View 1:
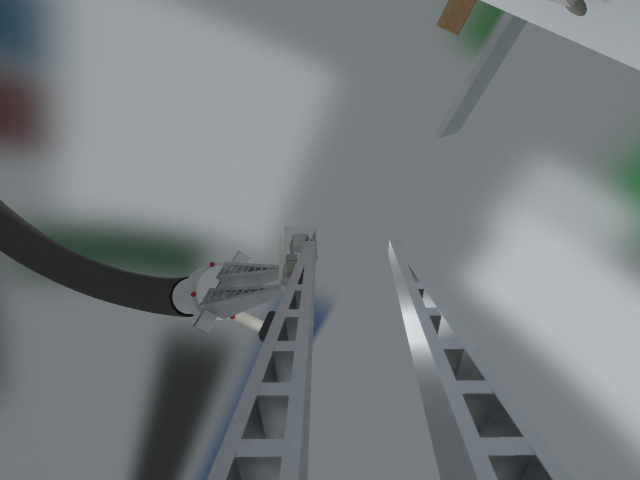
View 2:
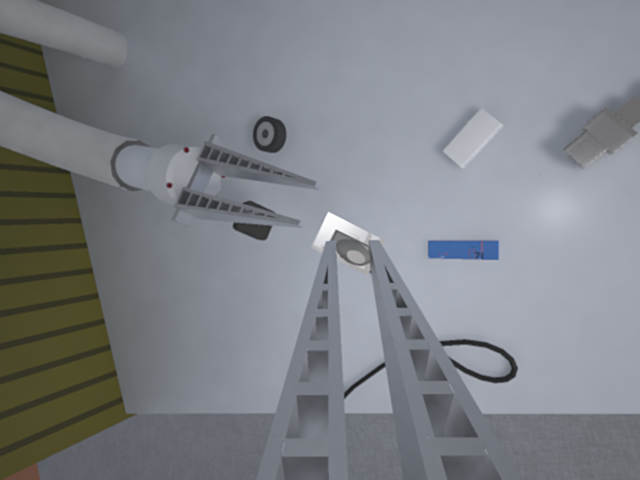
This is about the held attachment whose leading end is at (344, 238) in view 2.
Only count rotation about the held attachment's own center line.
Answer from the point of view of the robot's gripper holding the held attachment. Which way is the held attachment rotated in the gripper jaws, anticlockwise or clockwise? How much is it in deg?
Clockwise, 27.2°
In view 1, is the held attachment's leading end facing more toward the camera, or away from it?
Toward
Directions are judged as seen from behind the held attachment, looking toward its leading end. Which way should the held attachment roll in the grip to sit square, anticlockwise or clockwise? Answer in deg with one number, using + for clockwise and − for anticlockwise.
-27.2
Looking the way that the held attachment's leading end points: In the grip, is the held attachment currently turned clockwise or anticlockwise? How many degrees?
Clockwise, 27.2°
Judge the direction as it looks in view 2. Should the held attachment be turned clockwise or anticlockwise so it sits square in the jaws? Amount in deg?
Anticlockwise, 27.2°
